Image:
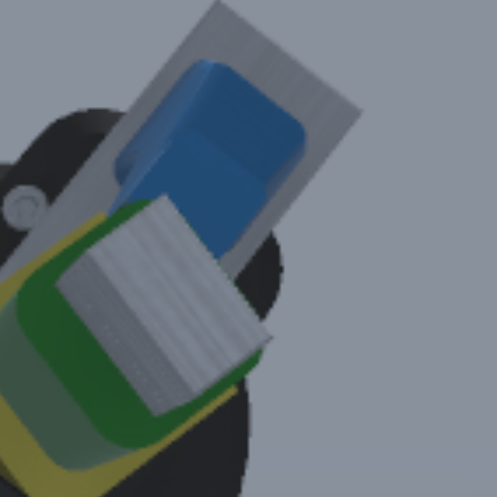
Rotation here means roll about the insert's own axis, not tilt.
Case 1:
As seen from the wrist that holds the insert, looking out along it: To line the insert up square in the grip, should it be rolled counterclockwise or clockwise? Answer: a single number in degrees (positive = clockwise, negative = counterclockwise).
15
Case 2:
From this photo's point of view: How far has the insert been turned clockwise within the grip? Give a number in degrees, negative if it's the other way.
15
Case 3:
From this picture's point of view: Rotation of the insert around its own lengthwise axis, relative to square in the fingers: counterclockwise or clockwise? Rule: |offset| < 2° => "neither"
Clockwise
